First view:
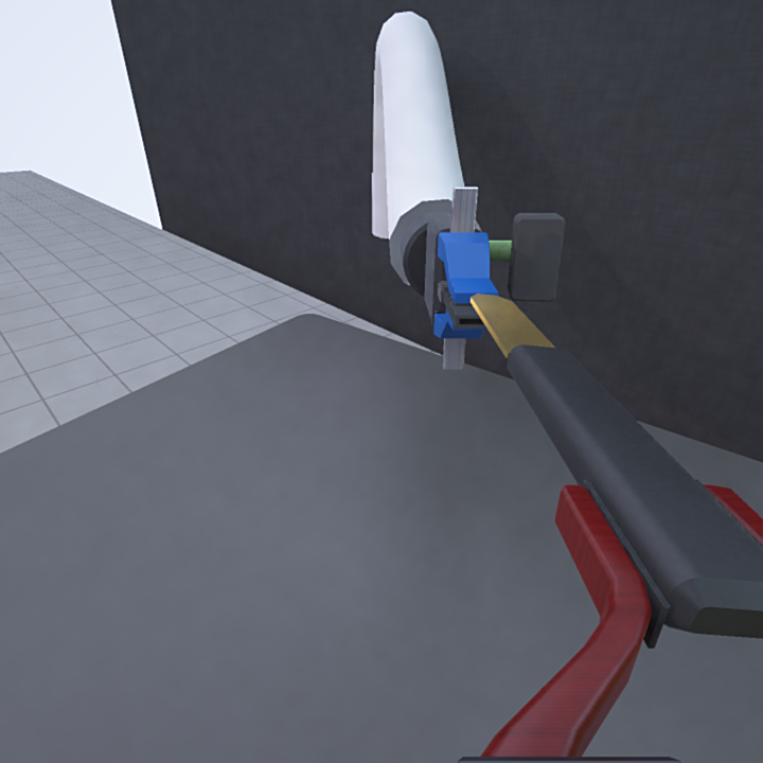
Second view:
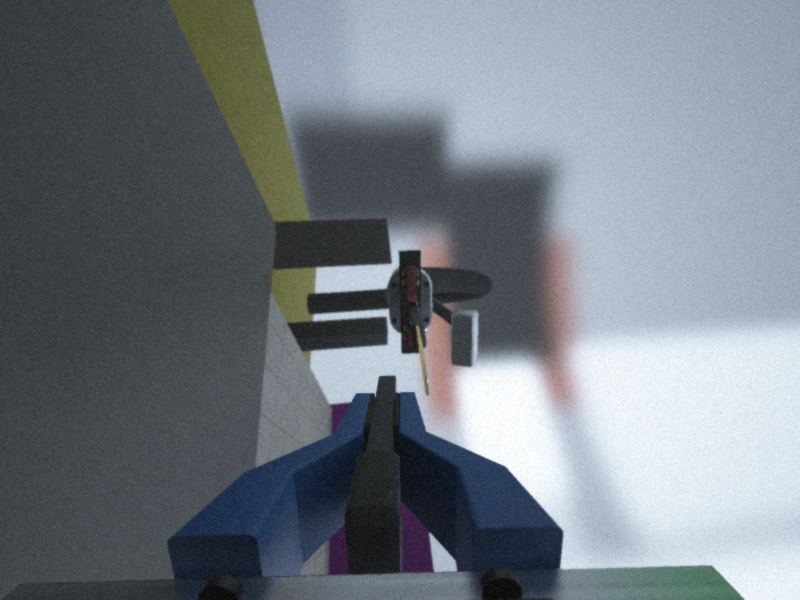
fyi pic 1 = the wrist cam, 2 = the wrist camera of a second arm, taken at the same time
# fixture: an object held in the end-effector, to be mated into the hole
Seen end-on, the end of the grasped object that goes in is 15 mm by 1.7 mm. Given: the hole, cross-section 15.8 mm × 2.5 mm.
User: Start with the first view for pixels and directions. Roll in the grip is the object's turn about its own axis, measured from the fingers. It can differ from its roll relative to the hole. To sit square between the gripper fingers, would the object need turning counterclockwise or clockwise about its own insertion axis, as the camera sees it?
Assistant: Counterclockwise
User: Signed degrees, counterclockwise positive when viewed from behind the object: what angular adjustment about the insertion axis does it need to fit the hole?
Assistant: +6.1
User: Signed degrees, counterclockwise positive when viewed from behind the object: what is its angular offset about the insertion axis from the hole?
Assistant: -6.1
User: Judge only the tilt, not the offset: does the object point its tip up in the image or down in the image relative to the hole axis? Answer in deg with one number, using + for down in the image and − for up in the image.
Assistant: +0.2
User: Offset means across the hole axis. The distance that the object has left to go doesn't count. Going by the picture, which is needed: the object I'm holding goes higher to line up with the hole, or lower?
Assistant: lower
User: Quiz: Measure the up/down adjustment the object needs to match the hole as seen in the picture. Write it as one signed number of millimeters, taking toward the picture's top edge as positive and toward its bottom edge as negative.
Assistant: -14.0 mm
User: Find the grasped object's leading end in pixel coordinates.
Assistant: (486, 295)
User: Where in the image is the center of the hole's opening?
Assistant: (478, 321)
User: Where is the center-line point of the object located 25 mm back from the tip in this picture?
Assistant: (502, 315)
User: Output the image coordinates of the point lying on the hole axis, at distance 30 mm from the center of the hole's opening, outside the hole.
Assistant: (495, 349)
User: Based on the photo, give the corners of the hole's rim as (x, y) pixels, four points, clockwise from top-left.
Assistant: (459, 318), (498, 318), (497, 324), (459, 324)
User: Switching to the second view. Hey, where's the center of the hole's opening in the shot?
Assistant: (388, 401)
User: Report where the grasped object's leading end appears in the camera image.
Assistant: (427, 386)
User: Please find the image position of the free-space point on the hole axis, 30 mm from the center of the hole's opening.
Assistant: (391, 366)
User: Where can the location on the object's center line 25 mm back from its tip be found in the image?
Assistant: (422, 361)
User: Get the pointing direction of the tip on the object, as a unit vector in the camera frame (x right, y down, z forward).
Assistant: [0.00, 0.19, -0.98]
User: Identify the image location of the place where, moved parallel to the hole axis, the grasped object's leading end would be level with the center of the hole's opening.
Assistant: (429, 401)
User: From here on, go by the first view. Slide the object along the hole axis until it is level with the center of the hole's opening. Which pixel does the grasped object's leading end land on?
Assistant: (480, 288)
